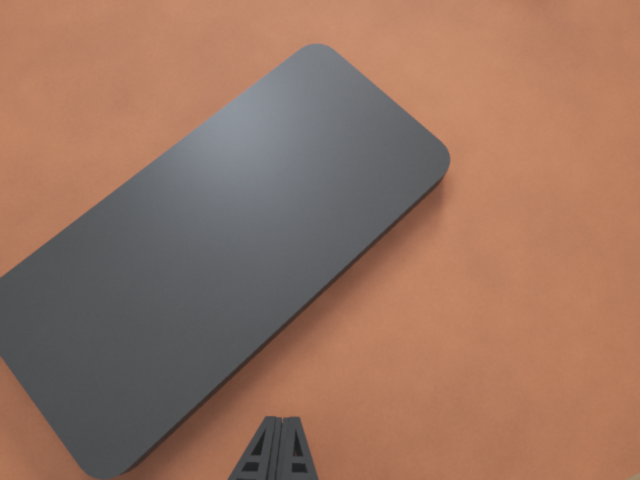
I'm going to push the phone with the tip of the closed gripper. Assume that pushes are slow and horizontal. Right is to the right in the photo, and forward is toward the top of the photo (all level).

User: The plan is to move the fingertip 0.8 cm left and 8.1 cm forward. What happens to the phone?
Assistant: It slides, and turns counterclockwise by about 20° (seen from above).

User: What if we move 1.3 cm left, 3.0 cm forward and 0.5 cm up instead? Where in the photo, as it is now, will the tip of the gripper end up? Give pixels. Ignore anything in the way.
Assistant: (238, 317)

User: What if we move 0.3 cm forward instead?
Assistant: (281, 413)
